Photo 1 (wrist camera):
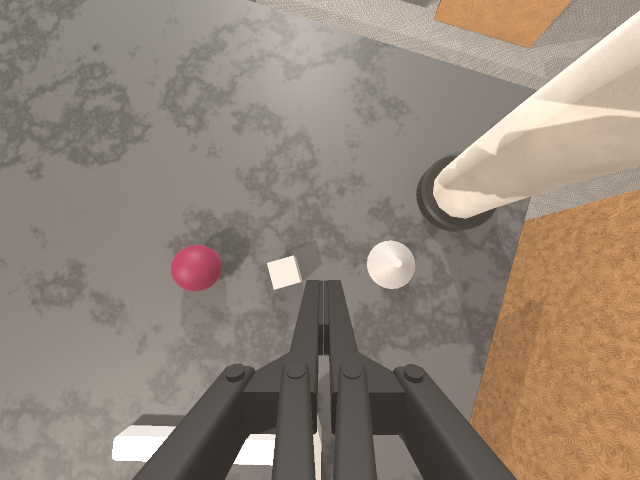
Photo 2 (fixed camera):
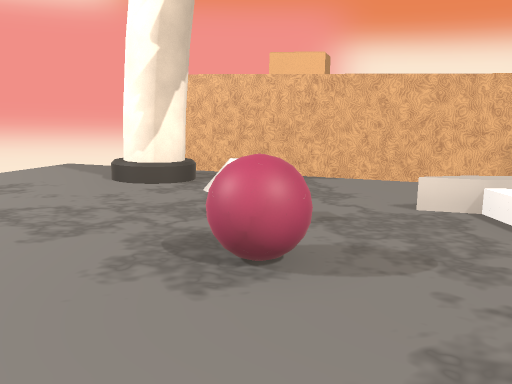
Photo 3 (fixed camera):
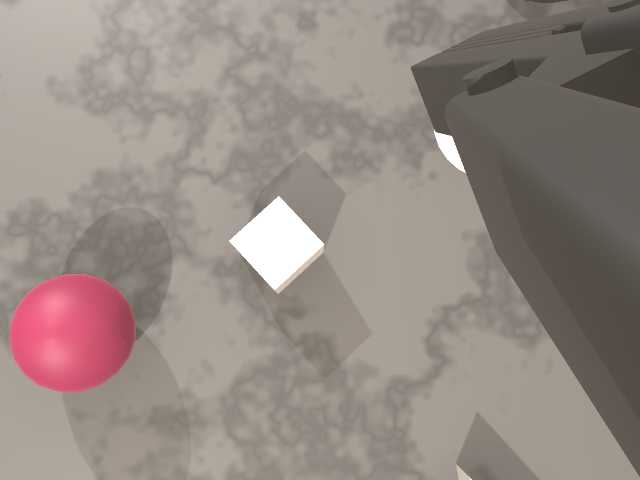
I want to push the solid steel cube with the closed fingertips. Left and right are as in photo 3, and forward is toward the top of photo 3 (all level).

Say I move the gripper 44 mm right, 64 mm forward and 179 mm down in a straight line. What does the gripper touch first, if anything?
The steel cone
